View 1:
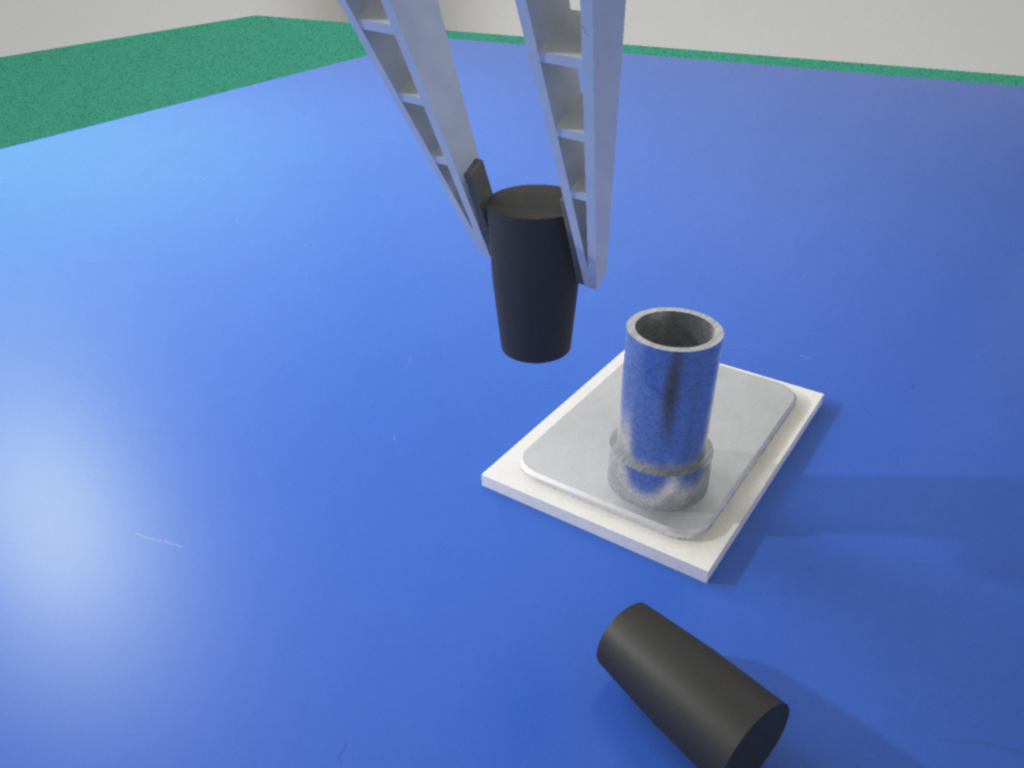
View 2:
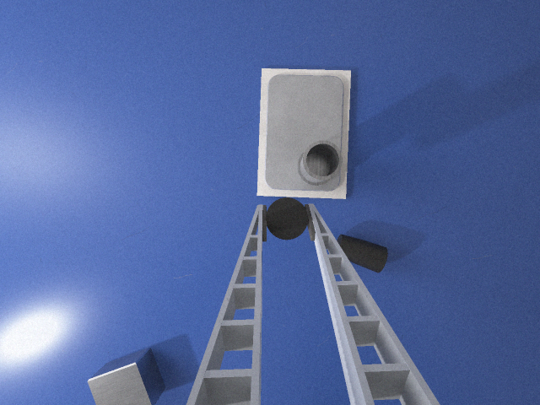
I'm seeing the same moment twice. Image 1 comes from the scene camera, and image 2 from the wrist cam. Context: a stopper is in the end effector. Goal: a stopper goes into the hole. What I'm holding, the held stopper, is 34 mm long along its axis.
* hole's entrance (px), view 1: (674, 328)
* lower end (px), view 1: (536, 345)
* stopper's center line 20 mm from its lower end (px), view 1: (535, 264)
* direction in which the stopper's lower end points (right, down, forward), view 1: [0.02, 0.84, 0.55]
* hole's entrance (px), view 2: (322, 160)
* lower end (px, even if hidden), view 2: (286, 212)
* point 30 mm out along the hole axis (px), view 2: (330, 152)
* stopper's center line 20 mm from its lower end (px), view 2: (286, 215)
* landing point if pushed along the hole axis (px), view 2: (286, 211)
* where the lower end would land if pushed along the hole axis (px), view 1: (535, 358)
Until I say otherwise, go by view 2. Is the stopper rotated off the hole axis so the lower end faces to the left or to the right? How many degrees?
0°
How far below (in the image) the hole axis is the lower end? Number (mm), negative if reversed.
31.0
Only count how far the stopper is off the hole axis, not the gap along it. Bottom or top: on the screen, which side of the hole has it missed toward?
bottom
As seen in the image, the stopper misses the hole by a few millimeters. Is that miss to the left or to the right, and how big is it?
To the left, 21.4 mm
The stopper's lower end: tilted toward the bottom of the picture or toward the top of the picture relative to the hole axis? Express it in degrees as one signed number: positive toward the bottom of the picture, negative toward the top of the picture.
-2
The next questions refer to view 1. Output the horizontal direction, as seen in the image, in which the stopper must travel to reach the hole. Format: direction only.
right
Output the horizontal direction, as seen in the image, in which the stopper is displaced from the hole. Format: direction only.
left
